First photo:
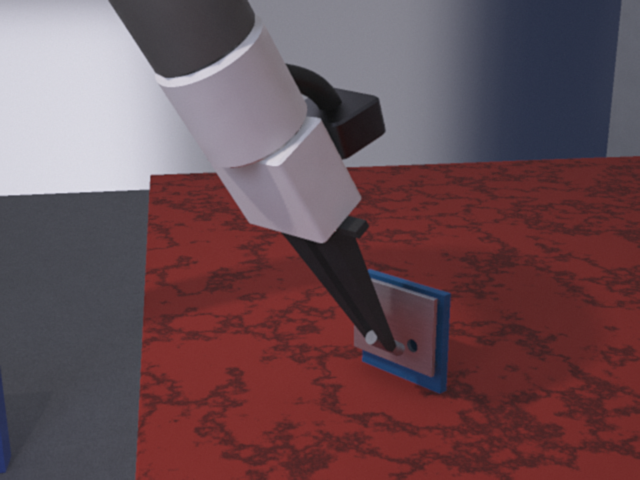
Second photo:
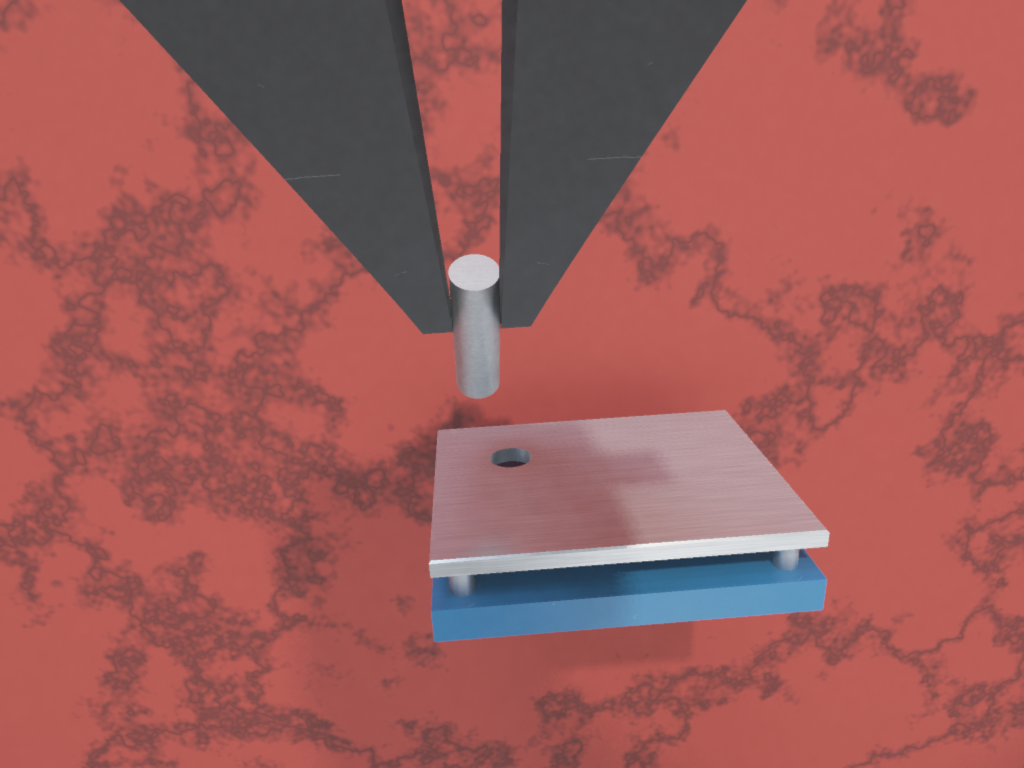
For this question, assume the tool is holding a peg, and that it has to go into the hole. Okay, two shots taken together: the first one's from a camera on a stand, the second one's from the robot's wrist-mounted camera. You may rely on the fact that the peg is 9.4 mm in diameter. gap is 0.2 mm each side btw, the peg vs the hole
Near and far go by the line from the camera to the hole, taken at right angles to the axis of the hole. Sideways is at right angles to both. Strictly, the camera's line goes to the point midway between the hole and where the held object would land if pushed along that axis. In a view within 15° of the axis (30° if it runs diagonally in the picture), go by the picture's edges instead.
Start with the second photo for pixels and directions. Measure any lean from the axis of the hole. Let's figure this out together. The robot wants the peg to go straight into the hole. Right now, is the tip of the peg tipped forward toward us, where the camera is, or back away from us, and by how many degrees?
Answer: Back away from us, 31 degrees.
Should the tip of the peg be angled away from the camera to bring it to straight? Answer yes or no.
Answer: no
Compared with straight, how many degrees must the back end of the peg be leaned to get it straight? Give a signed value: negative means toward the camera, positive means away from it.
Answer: +31°
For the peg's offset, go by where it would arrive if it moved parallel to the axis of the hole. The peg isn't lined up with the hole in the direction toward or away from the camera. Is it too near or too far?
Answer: Too near
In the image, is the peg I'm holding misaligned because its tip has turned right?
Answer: No
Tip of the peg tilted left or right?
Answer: Left
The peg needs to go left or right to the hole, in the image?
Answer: Right
